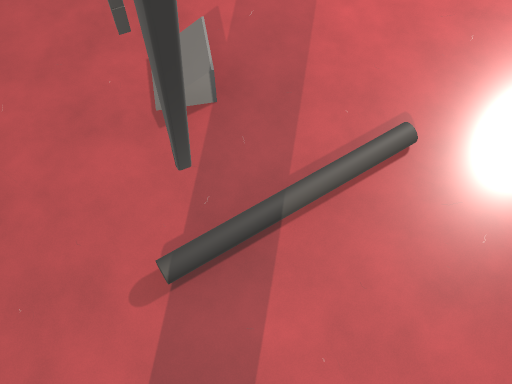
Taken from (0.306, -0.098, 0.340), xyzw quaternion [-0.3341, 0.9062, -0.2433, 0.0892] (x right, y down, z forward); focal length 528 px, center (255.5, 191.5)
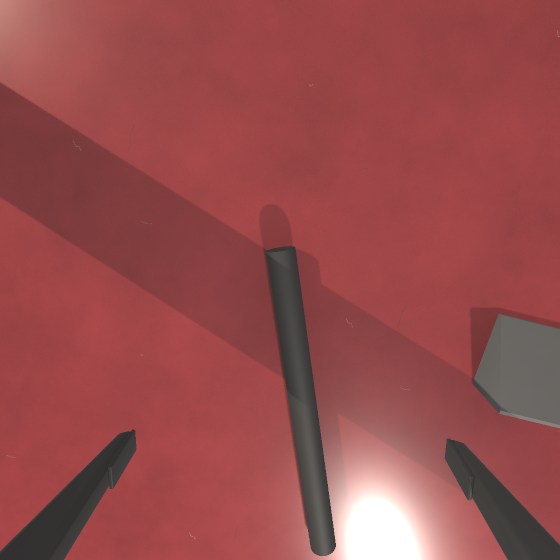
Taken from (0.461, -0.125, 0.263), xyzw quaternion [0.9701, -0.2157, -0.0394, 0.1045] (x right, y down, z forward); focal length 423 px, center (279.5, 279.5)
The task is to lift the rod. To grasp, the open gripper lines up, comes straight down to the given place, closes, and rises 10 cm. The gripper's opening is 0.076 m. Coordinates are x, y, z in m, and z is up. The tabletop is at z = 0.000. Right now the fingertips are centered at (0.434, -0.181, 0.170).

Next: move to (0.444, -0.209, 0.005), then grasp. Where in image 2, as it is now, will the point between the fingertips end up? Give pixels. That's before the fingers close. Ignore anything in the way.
(324, 319)

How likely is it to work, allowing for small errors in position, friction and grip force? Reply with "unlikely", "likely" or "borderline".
likely

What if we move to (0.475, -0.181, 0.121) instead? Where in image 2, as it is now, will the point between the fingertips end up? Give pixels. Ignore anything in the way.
(397, 315)

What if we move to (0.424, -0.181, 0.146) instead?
(259, 409)

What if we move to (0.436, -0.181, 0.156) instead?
(296, 409)

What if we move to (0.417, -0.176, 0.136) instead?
(237, 387)
